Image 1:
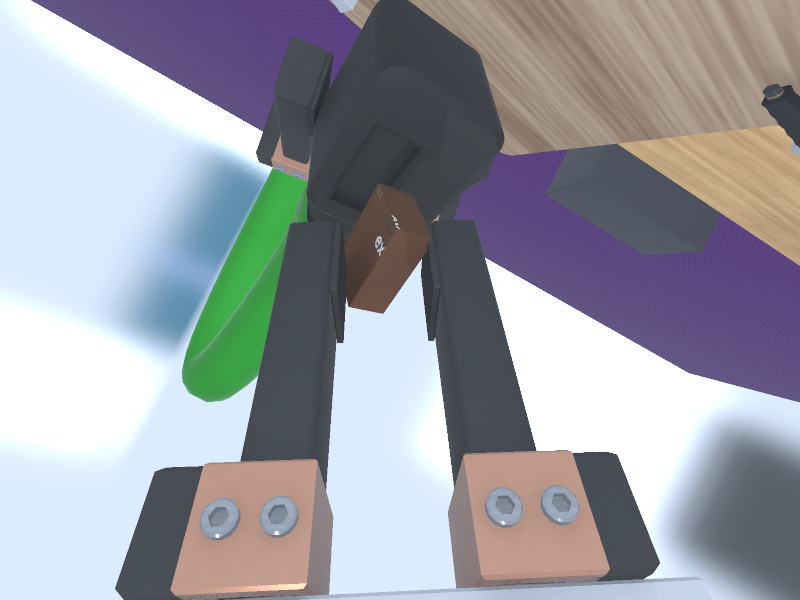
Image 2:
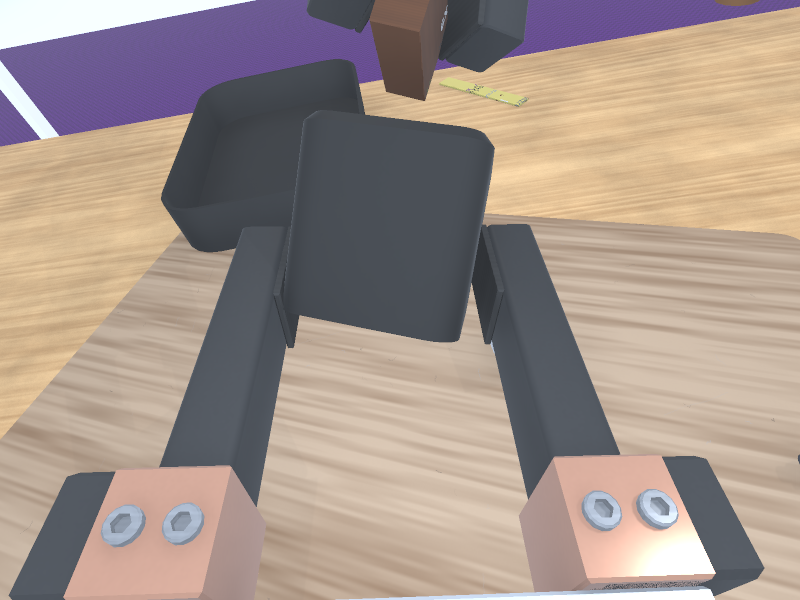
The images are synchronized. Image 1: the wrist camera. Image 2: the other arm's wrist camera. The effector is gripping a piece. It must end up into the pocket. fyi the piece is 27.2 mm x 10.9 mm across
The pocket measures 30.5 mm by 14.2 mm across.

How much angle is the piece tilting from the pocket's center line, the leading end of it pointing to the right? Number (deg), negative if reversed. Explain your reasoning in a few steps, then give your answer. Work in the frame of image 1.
Leading end at [373, 227]
20 mm back along its center line: [389, 273]
If it were straight, that would be at [373, 282]
The difference has a component of 15.3 px to the right
At about 3.84 px/mm, that's 15.3 / 3.84 = 4.0 mm
Its back end leans asin(4.0 / 20) = 12° that way, so its leading end points to the left
So: -12
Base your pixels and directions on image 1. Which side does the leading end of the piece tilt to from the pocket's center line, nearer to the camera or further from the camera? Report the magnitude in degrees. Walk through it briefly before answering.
Leading end at [373, 227]
20 mm back along its center line: [389, 273]
If it were straight, that would be at [373, 282]
The difference has a component of 6.5 px nearer to the camera
At about 2.39 px/mm, that's 6.5 / 2.39 = 2.7 mm
Its back end leans asin(2.7 / 20) = 8° that way, so its leading end points further from the camera
So: 8° further
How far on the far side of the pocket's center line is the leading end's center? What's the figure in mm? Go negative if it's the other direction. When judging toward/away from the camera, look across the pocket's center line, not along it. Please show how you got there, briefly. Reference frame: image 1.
Image 1: leading end at [373, 227], pocket at [373, 179]
Image 2: leading end at [400, 66], pocket at [384, 136]
Let g be the gap along the axis, d the offset away from image 1's camera, and s the offset to the right in image 1
s ≈ -0.2 mm
In image 1 it looks 13.4 mm out along the axis: 0.63 g + 0.78 d = 13.4
In image 2 it looks 15.9 mm out along the axis: 0.98 g + 0.18 d - 0.05 s = 15.9
Solving: g = 15.3 mm, d = 4.8 mm
So: 4.8
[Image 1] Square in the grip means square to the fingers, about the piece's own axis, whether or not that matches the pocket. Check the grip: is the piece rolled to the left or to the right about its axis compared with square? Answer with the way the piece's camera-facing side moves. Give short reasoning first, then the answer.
Across its leading end, its midline runs from [356, 222] to [389, 232]
Square in the fingers, that would run from [354, 229] to [391, 224]
So it's rolled about 29° to the right
So: Right
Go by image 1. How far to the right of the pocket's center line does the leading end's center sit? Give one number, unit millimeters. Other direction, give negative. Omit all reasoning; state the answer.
-0.2
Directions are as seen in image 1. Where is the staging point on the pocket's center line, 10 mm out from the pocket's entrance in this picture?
[373, 202]
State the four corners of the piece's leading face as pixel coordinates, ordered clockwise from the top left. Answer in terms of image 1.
[378, 182], [412, 194], [368, 265], [336, 257]
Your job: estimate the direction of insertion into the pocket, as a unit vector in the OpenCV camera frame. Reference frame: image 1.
[-0.04, -0.81, 0.58]
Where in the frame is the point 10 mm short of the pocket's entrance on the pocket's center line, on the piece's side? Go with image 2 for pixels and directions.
[390, 94]
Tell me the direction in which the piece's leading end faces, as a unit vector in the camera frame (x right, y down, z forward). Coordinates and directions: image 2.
[-0.29, 0.96, -0.04]
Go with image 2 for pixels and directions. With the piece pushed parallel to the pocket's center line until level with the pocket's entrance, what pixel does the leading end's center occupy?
[390, 133]
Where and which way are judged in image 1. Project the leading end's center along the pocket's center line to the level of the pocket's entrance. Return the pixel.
[372, 191]
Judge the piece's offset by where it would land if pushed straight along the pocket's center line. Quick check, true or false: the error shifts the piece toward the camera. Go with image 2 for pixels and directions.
True
